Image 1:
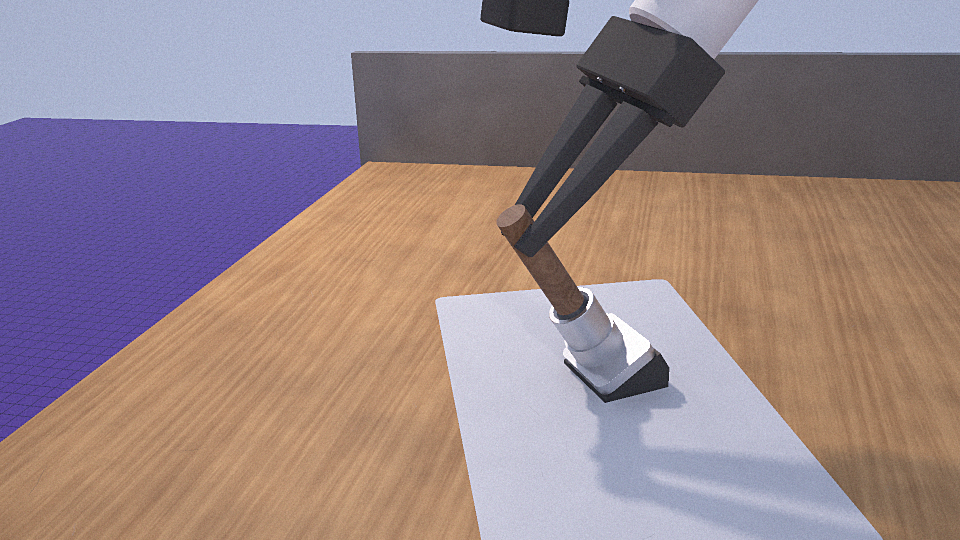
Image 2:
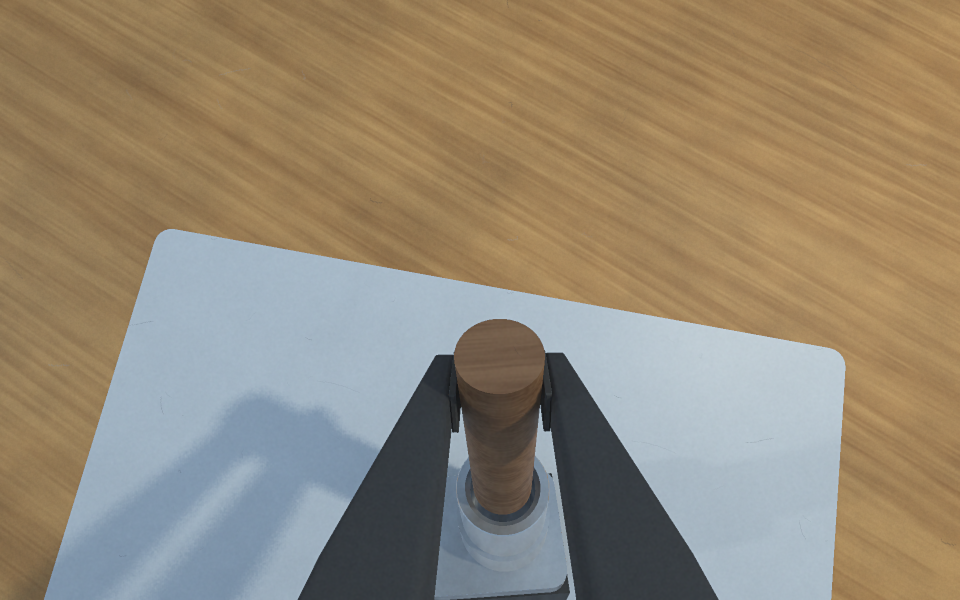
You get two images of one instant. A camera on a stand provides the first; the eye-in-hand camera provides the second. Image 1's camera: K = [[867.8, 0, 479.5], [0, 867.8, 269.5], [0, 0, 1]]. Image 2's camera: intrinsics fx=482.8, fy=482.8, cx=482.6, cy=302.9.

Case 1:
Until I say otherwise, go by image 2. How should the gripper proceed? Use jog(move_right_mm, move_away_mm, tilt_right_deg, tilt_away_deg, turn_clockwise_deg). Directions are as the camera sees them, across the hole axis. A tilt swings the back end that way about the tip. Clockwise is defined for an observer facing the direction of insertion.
jog(0.1, -0.1, 0, 0, 0)
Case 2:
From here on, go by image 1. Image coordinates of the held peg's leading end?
[569, 303]
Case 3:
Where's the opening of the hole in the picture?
[570, 305]
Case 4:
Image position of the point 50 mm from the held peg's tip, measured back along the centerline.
[538, 256]
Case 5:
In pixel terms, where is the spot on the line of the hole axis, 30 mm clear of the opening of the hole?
[552, 277]
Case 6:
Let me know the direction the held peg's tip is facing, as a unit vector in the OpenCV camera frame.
[0.51, 0.70, 0.50]
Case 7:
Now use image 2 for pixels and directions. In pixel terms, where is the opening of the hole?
[502, 486]
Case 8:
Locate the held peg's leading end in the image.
[502, 484]
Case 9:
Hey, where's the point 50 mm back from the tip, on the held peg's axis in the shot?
[500, 427]
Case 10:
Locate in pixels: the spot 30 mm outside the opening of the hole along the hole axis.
[501, 455]
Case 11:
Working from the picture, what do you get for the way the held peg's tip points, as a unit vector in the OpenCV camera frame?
[0.04, 0.65, 0.76]
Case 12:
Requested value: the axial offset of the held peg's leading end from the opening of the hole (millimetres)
1.7 mm
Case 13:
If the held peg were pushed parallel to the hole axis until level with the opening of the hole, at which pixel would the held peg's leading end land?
[502, 485]
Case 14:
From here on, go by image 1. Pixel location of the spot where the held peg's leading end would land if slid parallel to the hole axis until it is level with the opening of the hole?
[570, 305]
